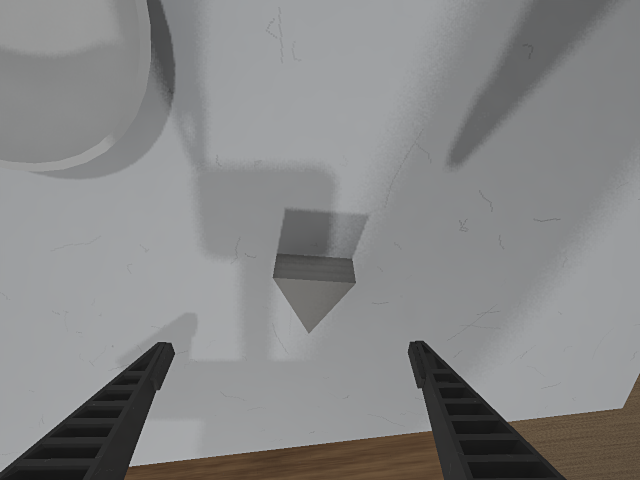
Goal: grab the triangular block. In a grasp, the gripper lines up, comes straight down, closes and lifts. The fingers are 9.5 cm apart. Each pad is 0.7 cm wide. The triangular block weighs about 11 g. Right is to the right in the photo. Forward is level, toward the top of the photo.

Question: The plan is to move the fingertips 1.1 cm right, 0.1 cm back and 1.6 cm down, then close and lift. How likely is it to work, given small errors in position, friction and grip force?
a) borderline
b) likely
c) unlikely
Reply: c

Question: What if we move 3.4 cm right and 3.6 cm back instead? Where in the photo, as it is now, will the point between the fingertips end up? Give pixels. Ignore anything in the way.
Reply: (367, 398)

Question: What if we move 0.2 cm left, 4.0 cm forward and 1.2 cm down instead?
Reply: (284, 247)

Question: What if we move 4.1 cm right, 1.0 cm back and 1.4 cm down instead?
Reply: (383, 336)

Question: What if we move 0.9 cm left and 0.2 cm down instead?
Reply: (269, 342)
